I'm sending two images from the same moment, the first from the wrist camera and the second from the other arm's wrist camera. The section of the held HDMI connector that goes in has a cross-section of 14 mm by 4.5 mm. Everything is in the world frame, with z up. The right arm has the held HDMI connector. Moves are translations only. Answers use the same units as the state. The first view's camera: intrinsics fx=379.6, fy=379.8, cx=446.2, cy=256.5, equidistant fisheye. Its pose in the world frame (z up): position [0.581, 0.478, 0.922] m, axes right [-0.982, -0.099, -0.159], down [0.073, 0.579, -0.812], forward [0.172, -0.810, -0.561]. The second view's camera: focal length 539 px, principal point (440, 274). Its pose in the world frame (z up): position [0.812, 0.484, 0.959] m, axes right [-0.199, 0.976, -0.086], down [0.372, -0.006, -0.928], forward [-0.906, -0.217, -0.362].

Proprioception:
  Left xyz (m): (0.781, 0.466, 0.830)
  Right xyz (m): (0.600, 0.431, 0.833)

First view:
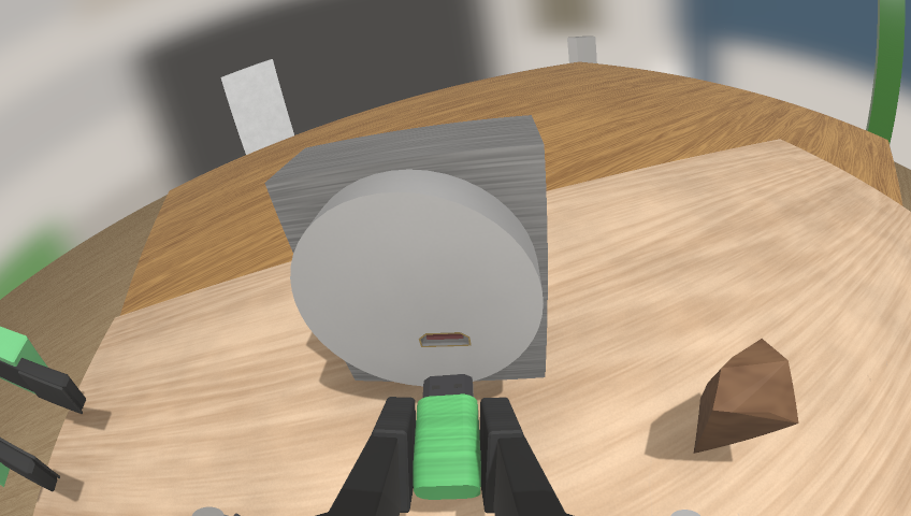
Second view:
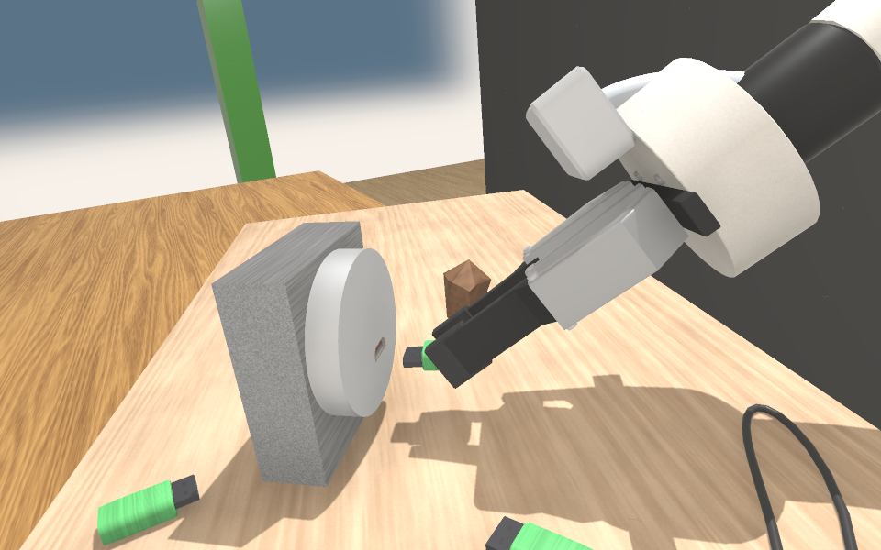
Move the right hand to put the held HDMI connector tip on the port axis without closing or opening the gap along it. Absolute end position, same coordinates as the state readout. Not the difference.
(0.601, 0.431, 0.838)
